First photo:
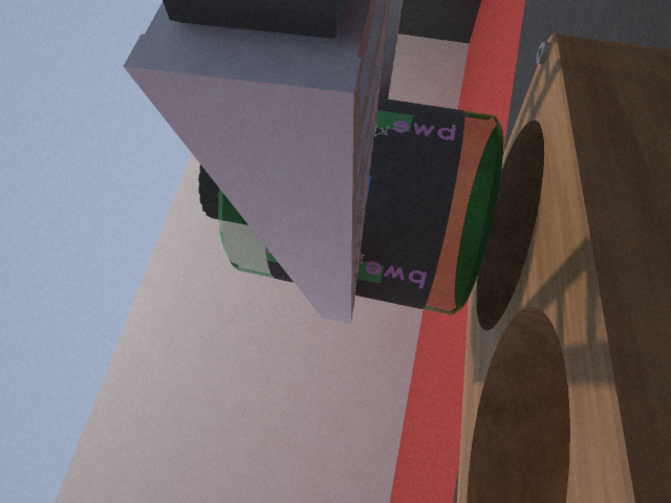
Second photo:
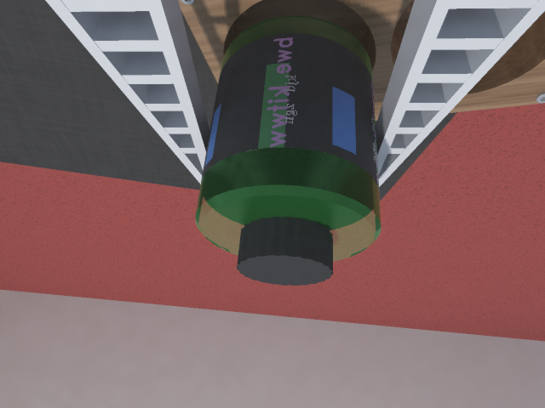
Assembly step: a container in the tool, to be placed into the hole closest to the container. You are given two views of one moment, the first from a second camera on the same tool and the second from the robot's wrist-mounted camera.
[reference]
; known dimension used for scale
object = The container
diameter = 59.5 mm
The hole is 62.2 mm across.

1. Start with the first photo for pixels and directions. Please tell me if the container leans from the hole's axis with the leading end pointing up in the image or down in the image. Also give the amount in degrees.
0°

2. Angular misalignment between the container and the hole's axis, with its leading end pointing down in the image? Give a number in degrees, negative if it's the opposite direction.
0

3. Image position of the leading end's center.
(475, 218)

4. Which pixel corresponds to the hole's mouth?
(504, 227)

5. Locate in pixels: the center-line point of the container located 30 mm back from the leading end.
(377, 201)

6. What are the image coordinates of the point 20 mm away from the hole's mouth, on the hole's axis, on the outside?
(437, 214)

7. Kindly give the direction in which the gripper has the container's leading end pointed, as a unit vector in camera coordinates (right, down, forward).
[0.97, 0.19, -0.13]

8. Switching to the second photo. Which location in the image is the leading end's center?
(295, 76)

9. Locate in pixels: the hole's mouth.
(298, 62)

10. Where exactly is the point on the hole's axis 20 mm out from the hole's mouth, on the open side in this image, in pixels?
(296, 99)

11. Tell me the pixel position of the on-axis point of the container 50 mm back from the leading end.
(289, 184)

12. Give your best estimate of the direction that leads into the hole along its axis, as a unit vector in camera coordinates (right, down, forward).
[0.07, -0.88, 0.47]

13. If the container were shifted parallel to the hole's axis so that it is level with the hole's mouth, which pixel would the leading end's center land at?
(296, 61)

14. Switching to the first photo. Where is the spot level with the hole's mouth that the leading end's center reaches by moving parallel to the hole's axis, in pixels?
(505, 224)
